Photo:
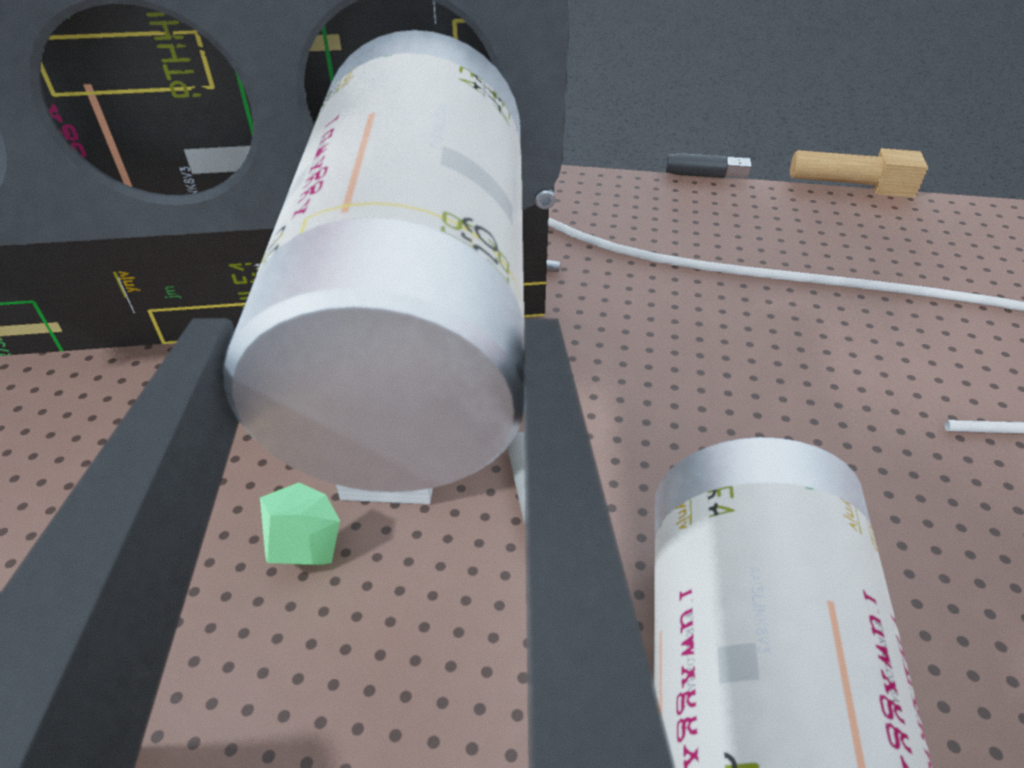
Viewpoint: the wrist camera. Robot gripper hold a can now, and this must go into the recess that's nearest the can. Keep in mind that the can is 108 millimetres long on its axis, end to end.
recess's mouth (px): x=402, y=98
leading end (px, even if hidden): x=424, y=127
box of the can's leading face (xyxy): [334, 36, 512, 203]
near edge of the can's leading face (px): x=421, y=35
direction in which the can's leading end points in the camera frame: [0.00, -0.73, 0.69]
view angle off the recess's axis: 22.6°
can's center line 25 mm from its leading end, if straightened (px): x=427, y=169
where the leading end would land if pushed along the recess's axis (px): x=423, y=110

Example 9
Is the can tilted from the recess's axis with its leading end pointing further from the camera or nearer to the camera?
nearer

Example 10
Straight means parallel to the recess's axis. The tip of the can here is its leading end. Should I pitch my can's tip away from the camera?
Yes.

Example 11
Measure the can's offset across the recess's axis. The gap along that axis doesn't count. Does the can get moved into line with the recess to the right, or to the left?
left

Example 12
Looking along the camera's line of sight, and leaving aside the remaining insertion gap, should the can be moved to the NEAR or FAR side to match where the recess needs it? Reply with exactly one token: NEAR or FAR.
NEAR

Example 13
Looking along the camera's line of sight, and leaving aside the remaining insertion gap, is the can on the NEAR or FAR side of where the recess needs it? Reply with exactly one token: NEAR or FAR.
FAR
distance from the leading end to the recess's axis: 7 mm
